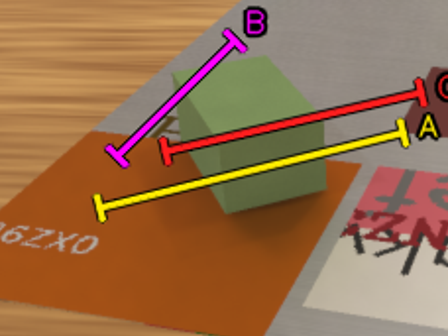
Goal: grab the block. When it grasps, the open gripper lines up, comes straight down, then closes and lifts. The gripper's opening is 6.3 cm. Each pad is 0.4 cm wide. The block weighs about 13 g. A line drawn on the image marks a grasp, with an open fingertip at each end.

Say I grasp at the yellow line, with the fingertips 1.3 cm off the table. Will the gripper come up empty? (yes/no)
yes
